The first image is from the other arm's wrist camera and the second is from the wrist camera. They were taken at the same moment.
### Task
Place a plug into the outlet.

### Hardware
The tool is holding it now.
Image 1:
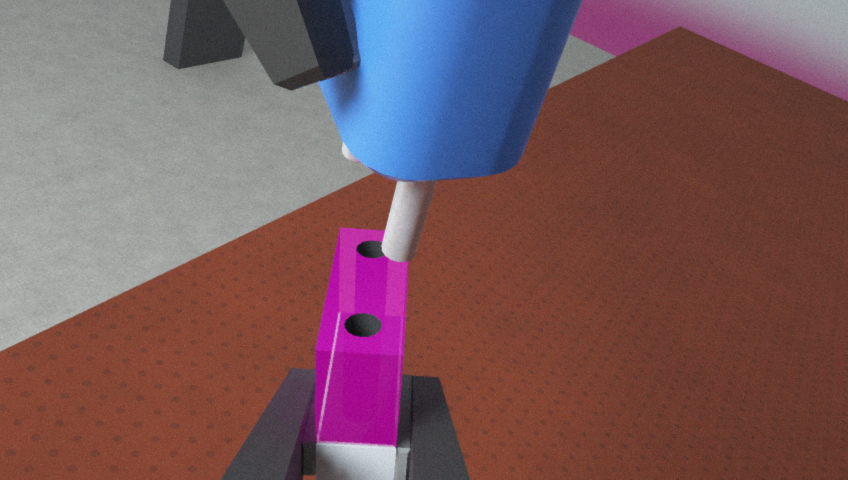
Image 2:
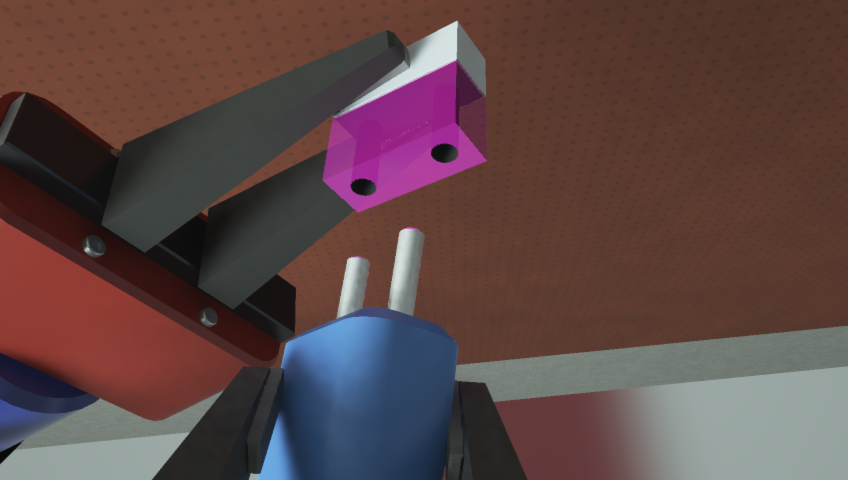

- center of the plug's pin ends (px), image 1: [376, 200]
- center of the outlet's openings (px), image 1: [368, 284]
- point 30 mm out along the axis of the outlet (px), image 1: [376, 94]
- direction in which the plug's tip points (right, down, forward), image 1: [-0.21, 0.70, 0.69]
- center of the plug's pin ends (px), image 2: [384, 246]
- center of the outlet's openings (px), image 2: [402, 170]
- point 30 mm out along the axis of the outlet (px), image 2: [392, 302]
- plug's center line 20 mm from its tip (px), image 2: [366, 352]
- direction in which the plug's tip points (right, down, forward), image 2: [0.13, -0.91, 0.40]
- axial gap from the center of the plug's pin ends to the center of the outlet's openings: 16 mm
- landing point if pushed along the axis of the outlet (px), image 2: [390, 179]
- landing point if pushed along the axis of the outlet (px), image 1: [371, 298]
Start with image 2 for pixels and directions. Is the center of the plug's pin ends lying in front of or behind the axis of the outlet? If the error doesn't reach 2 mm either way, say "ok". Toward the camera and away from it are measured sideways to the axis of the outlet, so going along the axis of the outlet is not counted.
behind
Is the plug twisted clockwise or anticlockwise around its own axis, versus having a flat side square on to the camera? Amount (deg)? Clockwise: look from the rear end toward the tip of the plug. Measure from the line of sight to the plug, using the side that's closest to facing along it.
clockwise, 27°
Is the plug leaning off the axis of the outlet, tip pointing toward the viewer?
yes
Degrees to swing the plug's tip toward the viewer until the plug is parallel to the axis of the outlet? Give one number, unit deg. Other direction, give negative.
-13
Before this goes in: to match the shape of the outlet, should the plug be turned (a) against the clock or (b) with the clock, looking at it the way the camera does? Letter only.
b
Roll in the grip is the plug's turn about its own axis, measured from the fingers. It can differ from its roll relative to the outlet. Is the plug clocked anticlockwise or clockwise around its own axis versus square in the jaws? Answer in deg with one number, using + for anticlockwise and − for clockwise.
-30
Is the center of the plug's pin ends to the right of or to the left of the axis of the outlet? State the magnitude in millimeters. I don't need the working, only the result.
left, 2 mm
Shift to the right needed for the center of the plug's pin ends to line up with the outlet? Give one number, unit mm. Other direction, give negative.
2
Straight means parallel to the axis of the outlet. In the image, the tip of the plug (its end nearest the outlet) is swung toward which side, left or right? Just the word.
right
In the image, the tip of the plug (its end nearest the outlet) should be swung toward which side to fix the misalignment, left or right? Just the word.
left
